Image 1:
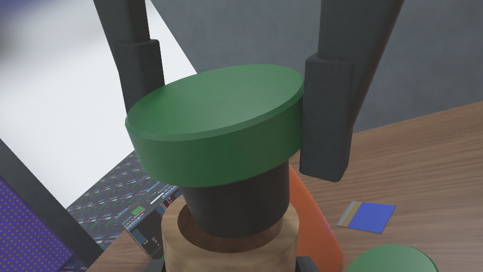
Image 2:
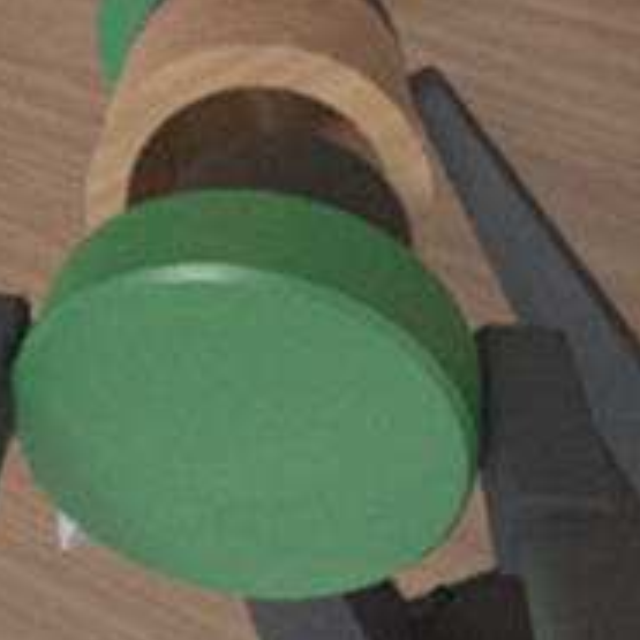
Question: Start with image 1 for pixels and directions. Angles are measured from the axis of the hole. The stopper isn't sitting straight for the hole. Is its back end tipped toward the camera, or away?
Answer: Toward

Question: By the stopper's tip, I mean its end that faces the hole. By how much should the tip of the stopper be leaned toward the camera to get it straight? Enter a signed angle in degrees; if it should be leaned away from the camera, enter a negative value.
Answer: 6°

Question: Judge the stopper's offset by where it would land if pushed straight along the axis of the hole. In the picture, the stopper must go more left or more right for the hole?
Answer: More left

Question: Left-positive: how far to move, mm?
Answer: 3.3 mm

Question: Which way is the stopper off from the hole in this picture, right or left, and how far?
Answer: Right, 3.3 mm

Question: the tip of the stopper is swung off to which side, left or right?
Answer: right

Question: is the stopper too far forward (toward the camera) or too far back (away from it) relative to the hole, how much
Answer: too far forward, 1.7 mm
